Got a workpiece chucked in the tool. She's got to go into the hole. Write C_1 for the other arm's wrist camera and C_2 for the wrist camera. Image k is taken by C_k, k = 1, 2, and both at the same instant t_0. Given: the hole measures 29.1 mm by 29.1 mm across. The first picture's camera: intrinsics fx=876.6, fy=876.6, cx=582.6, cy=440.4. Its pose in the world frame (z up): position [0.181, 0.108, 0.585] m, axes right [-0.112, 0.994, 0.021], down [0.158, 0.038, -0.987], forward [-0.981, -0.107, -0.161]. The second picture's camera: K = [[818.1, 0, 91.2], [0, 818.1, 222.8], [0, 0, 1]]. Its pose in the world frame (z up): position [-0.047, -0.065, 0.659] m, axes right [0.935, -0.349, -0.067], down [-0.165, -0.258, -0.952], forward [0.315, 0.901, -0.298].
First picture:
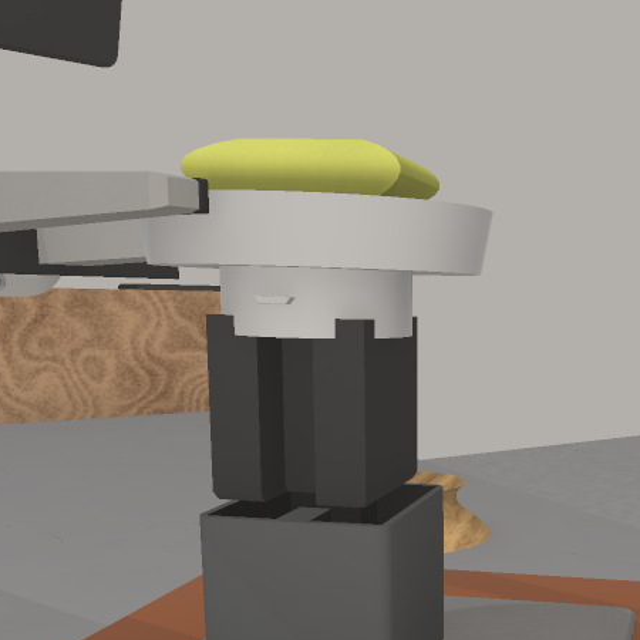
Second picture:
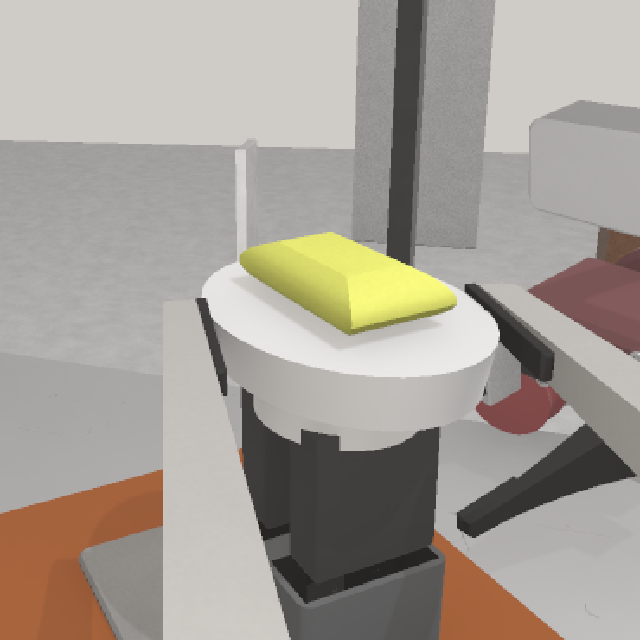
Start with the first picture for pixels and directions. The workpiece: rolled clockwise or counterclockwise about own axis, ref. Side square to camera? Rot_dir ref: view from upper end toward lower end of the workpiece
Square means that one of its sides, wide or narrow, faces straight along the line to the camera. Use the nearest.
clockwise
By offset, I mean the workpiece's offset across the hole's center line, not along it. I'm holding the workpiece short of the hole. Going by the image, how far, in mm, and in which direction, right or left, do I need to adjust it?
1.3 mm, right
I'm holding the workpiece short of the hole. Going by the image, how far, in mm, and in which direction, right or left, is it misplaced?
1.3 mm, left
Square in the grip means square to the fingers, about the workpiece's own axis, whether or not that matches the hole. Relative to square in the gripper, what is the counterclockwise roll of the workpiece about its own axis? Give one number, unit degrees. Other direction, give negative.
21
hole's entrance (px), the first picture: [331, 499]
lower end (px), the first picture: [322, 487]
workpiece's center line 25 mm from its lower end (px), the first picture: [319, 342]
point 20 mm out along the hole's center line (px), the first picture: [328, 384]
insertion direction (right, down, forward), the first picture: [-0.02, 0.99, 0.16]
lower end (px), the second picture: [333, 525]
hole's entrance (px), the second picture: [327, 531]
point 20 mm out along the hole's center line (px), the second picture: [329, 443]
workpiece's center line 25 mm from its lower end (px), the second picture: [335, 412]
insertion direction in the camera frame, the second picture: [0.07, 0.95, 0.30]
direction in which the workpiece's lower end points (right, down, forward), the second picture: [0.07, 0.95, 0.29]
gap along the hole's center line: 2.1 mm
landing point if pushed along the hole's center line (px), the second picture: [333, 534]
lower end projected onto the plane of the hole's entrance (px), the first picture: [323, 499]
